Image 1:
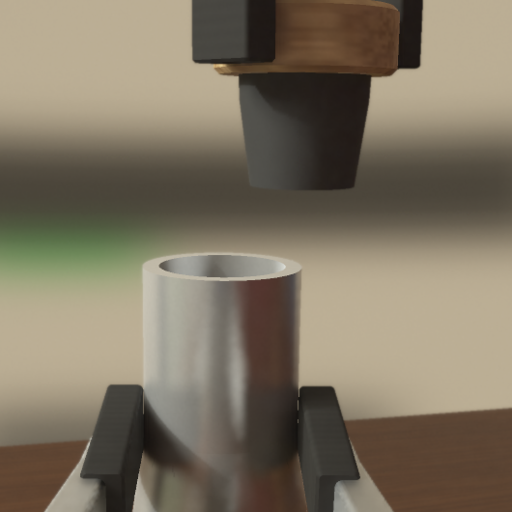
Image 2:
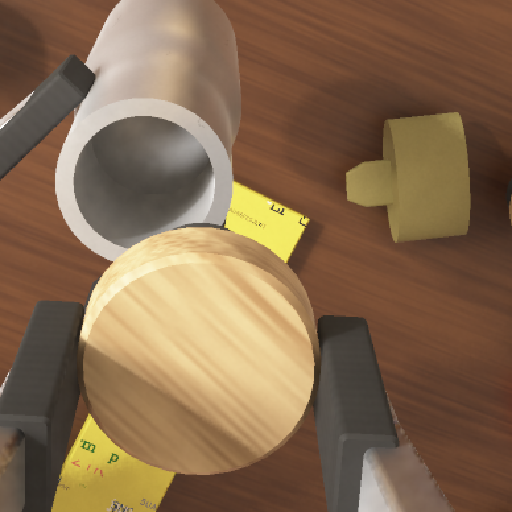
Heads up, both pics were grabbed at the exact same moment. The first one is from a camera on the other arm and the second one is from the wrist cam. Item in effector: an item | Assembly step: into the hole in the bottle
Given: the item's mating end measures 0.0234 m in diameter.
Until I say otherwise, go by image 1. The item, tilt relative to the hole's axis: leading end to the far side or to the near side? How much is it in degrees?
0°
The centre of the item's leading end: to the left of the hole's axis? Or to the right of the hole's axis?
Right
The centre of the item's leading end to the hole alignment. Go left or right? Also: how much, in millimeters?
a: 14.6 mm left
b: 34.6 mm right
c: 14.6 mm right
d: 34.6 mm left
a
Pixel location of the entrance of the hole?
(222, 265)
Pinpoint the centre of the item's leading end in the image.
(301, 185)
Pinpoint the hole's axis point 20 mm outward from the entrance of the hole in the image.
(223, 158)
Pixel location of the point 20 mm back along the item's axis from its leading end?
(304, 74)
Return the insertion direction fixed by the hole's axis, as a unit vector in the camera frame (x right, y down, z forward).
[-0.01, 0.98, 0.19]
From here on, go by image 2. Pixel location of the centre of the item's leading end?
(200, 279)
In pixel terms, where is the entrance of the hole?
(144, 184)
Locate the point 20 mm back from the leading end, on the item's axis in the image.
(199, 333)
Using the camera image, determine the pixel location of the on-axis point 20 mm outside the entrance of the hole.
(136, 225)
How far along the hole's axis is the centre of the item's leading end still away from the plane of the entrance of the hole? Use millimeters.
15.2 mm
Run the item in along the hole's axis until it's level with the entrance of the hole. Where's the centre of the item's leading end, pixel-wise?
(201, 245)
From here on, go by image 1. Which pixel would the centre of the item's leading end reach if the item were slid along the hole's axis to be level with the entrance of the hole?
(299, 266)
